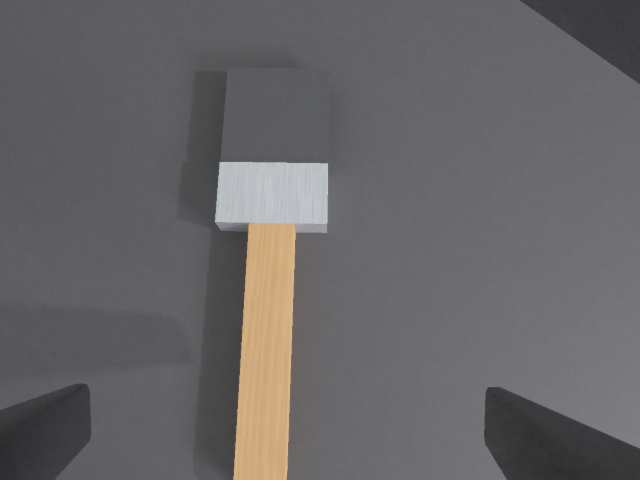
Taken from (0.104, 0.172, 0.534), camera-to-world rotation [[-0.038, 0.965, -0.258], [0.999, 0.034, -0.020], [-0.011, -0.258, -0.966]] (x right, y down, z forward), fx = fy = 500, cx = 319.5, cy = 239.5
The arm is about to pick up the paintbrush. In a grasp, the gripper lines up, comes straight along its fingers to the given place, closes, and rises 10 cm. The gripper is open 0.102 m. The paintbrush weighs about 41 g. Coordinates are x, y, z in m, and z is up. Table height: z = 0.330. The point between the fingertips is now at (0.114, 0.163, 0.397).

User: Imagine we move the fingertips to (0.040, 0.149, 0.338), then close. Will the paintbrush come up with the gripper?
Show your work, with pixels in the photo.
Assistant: Open fingertips: (149, 211) and (397, 212)
Their height above the table: 0.008 m
Way in: clear.
The fingers overlap it by 0.007 m from their tips.
Width at the pads: 0.044 m
Once gripped, the pads press on it head-on.
Weight: about 41 g
Center of mass: (272, 224)
The pads can hold that.
Answer: Yes
